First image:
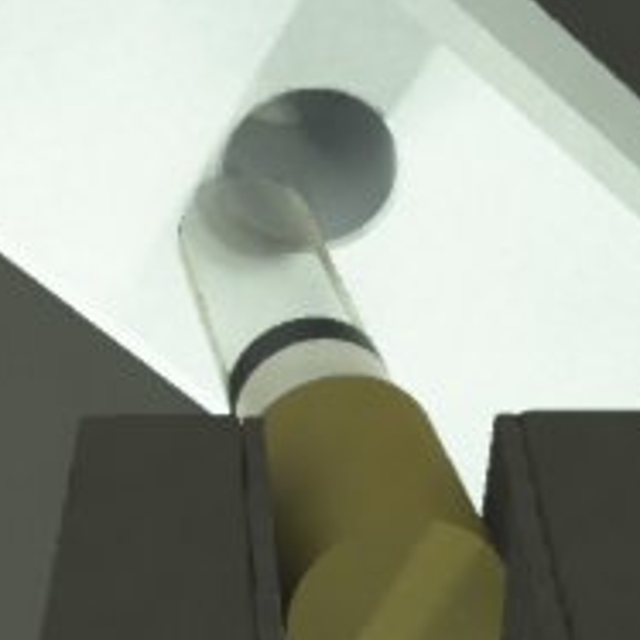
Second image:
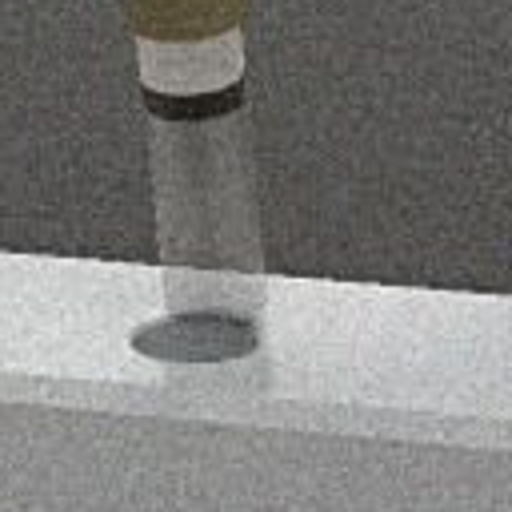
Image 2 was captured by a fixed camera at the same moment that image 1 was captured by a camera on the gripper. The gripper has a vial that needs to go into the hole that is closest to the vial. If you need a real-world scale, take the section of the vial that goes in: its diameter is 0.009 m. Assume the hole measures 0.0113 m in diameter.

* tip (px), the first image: (242, 231)
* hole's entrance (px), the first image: (310, 171)
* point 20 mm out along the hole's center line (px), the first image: (339, 337)
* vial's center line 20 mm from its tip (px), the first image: (304, 383)
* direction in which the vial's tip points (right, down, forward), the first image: [-0.11, -0.46, 0.88]
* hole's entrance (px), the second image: (195, 338)
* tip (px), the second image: (217, 308)
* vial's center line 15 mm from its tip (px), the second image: (201, 156)
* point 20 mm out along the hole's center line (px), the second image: (191, 122)
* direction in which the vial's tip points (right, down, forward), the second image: [0.15, 0.92, 0.37]
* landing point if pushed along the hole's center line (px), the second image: (217, 315)
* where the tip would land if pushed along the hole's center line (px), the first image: (241, 226)
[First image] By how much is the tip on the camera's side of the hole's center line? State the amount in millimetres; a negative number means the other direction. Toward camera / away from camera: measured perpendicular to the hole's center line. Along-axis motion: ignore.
-3.3
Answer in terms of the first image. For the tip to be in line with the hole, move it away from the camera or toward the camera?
toward
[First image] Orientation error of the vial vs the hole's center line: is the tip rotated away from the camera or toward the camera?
away
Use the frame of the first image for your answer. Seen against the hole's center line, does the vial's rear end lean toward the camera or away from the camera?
toward
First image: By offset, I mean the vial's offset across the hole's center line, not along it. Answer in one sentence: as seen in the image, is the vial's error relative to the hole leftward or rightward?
Its error is leftward.
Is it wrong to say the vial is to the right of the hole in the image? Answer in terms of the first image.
Yes
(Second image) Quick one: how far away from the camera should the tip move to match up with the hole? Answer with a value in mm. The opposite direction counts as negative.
-5.6
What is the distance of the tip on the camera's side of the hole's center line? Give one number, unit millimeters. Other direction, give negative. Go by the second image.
-5.6
